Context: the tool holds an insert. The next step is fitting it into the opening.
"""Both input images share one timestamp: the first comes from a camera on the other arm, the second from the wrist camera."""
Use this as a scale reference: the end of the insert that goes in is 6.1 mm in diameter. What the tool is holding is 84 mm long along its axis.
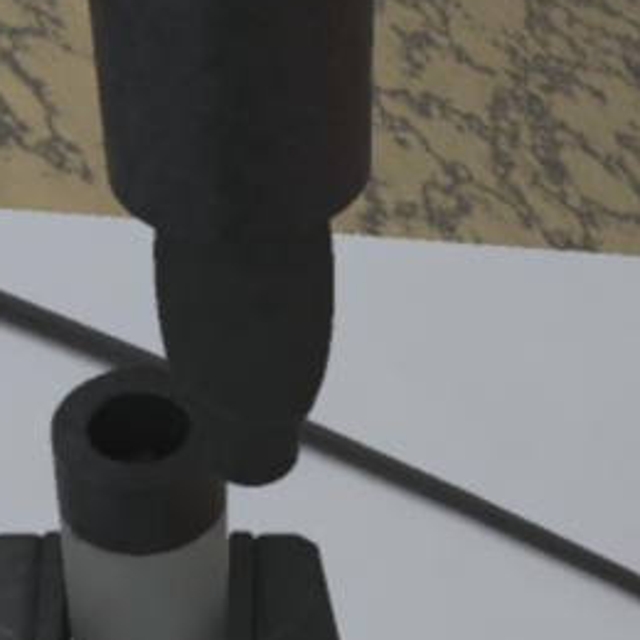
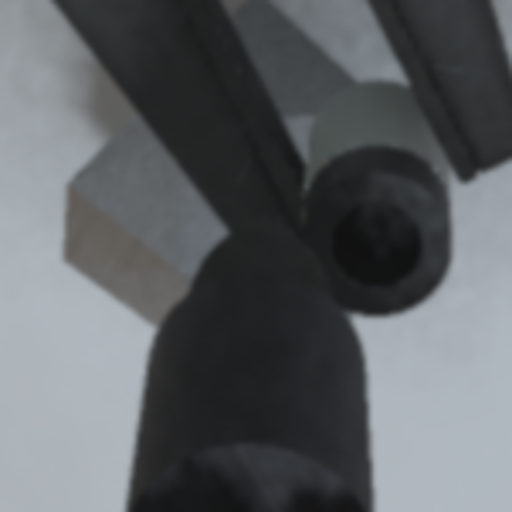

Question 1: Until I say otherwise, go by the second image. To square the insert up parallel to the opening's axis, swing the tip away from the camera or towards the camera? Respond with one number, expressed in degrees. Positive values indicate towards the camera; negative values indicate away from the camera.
+1

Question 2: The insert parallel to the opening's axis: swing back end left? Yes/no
Yes

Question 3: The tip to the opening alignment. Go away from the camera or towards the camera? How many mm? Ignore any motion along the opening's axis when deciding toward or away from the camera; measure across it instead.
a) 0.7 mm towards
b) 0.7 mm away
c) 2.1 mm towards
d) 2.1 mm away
a

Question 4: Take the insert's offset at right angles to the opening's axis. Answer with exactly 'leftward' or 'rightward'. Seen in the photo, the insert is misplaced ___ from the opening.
leftward

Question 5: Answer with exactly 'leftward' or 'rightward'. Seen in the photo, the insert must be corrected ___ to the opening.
rightward
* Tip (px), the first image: (253, 455)
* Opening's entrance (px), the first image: (138, 425)
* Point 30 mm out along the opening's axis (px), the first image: (115, 38)
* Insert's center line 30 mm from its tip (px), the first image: (234, 57)
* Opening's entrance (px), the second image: (376, 246)
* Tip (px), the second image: (262, 251)
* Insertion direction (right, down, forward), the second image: [0.02, -0.40, 0.91]
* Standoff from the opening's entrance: 1.2 mm
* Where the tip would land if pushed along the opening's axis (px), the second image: (263, 246)
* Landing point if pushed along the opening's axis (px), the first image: (253, 468)
